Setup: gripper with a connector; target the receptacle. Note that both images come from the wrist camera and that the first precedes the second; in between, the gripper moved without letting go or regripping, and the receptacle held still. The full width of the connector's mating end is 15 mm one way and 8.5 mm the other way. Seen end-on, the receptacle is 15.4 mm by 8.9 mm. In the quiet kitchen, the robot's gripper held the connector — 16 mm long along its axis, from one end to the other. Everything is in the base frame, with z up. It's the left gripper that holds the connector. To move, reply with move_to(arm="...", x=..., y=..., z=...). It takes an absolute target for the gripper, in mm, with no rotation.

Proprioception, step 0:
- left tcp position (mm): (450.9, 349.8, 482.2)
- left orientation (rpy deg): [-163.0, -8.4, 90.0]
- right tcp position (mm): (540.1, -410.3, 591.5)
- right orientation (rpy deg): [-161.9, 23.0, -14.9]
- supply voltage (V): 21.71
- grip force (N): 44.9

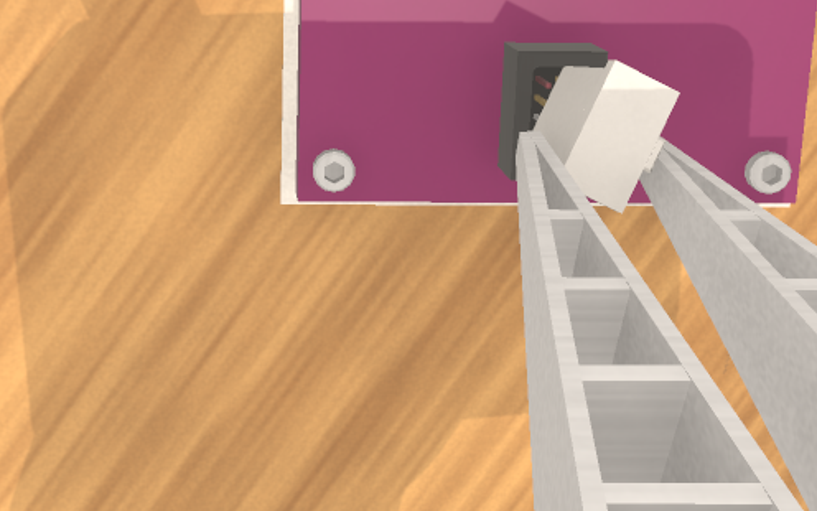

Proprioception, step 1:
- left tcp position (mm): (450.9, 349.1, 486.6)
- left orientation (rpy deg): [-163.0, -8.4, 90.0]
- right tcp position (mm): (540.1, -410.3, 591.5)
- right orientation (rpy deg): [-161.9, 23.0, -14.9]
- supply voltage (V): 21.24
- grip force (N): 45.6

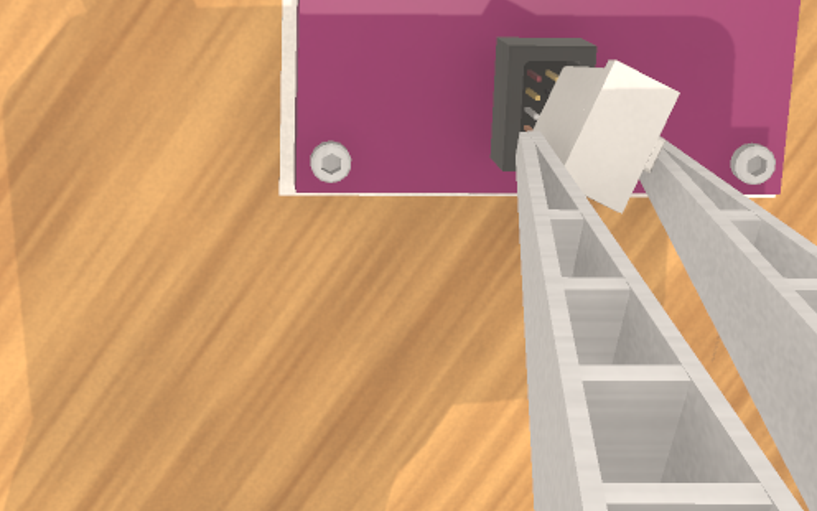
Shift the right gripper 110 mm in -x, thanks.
move_to(arm="right", x=430.1, y=-410.3, z=591.5)
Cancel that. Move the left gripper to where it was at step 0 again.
move_to(arm="left", x=450.9, y=349.8, z=482.2)
